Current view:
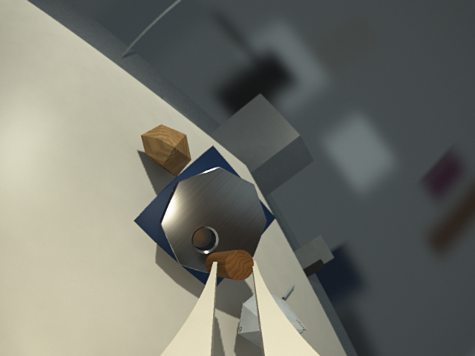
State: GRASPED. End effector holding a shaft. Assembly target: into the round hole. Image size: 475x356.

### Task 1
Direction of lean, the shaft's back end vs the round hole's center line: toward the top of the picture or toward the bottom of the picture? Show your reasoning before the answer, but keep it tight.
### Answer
Tip at (217, 264)
30 mm back along its center line: (231, 264)
If it were straight, that would be at (230, 276)
The difference has a component of 11.0 px toward the top of the picture
At about 1.29 px/mm, that's 11.0 / 1.29 = 8.5 mm
Its back end leans asin(8.5 / 30) = 16° that way, so its tip points toward the bottom of the picture
Answer: Up
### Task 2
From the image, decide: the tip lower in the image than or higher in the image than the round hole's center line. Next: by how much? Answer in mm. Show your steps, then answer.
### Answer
Tip at (217, 264), round hole at (205, 240)
Gap along the axis ≈ 11.6 mm
Pushed straight in, it lands at (212, 260)
Its miss has a component of 20.8 px toward the bottom of the picture
Scale that way ≈ 1.09 px/mm
Offset = 20.8 / 1.09 = 19.1 mm
Answer: 19.1 mm lower
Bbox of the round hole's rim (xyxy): [193, 228, 216, 251]
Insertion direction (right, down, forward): [-0.41, 0.08, 0.91]
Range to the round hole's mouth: 18.1 cm
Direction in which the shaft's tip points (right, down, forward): [-0.41, 0.36, 0.84]
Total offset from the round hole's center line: 20.2 mm
